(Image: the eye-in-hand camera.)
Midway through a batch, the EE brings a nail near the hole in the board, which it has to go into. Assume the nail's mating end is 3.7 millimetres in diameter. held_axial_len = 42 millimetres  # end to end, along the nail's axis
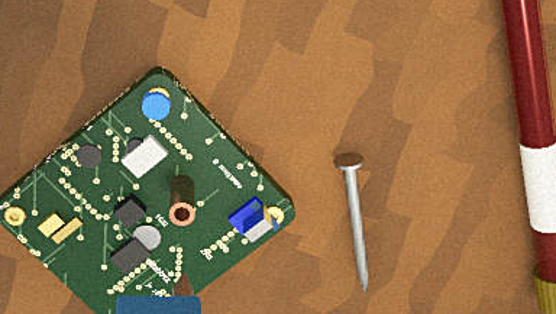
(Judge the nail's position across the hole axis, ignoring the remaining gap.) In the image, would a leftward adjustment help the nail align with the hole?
Yes

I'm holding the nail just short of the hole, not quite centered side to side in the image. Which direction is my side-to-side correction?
Leftward.

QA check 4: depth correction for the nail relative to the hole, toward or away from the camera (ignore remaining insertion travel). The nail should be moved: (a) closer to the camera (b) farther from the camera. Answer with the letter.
b

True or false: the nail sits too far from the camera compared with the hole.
False
